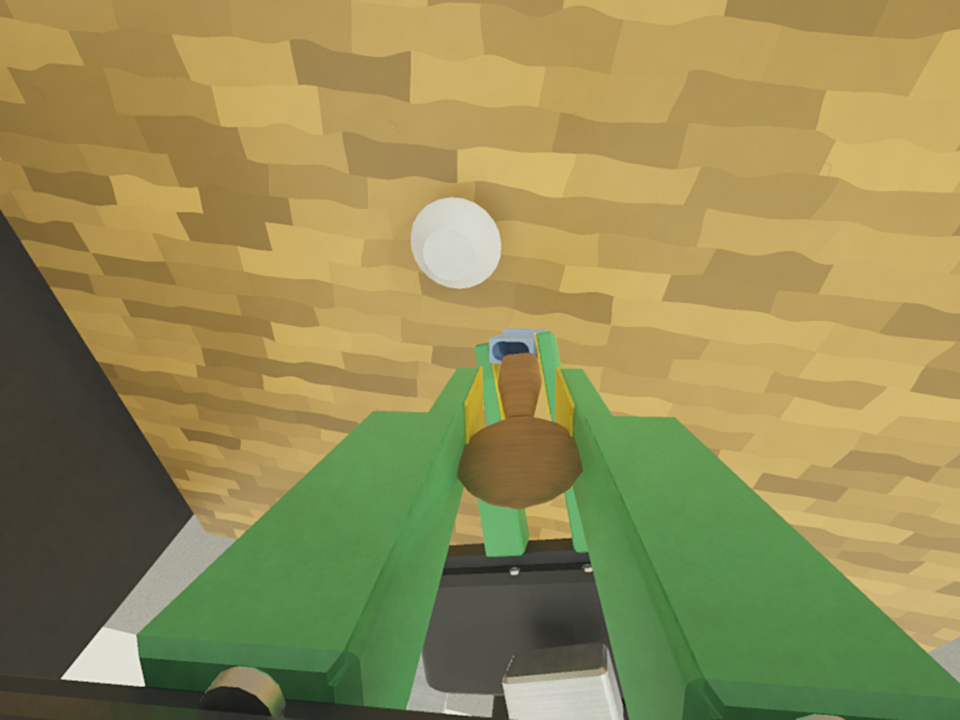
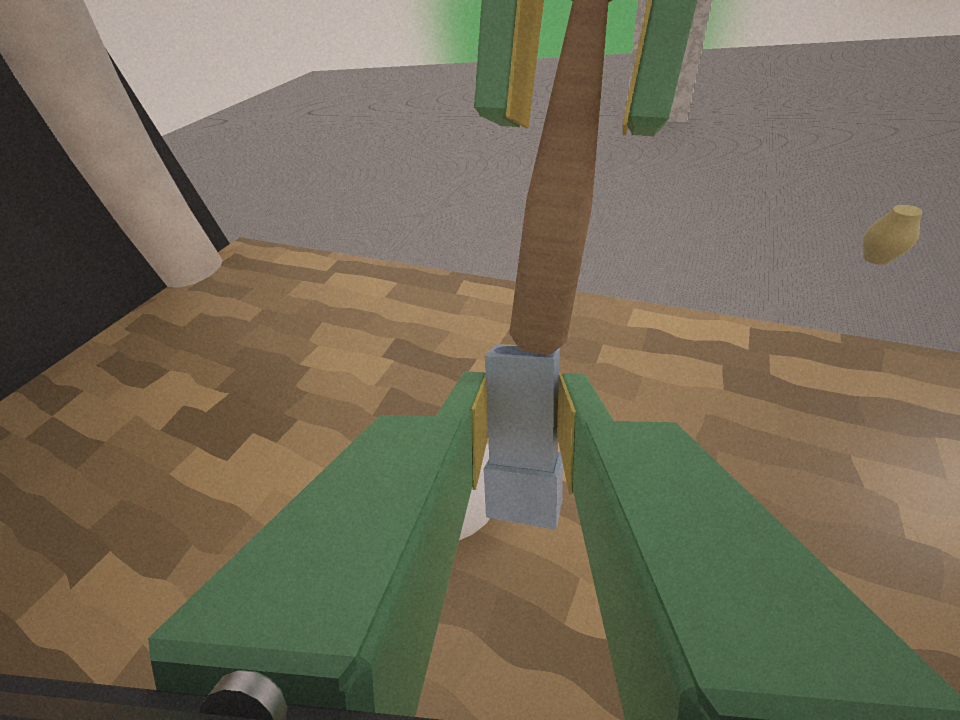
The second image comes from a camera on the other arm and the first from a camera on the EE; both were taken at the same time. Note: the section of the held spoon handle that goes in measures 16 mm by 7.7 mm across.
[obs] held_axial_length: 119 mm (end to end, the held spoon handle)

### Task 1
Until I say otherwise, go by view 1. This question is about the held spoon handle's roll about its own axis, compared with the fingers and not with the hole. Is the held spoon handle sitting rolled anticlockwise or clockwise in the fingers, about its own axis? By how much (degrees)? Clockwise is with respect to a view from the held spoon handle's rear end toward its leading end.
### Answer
anticlockwise, 6°

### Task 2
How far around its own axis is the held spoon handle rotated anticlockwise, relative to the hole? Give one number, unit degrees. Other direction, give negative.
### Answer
+6

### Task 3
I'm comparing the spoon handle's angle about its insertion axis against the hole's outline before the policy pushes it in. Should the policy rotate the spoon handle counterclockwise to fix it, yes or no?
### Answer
No.

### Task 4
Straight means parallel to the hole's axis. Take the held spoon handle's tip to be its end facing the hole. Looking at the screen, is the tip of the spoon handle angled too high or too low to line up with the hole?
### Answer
Too high

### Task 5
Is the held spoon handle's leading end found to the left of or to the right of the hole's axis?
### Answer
right

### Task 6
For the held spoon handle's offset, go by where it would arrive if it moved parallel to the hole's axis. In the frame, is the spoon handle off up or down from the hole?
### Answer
down

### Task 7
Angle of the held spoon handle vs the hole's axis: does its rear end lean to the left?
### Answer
no
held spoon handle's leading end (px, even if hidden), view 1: (519, 360)
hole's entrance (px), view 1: (510, 351)
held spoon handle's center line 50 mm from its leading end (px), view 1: (519, 391)
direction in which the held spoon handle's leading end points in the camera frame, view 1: [0.09, -0.21, 0.97]
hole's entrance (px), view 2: (522, 350)
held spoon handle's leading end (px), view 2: (535, 349)
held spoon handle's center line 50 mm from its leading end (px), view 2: (566, 153)
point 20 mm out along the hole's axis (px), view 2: (521, 282)
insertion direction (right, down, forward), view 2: [0.04, 0.95, 0.30]
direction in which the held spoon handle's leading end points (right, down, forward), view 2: [-0.09, 0.91, 0.42]
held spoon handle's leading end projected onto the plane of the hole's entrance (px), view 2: (535, 355)
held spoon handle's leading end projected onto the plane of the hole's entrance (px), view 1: (520, 359)

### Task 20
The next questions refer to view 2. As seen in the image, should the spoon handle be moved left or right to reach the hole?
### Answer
Left
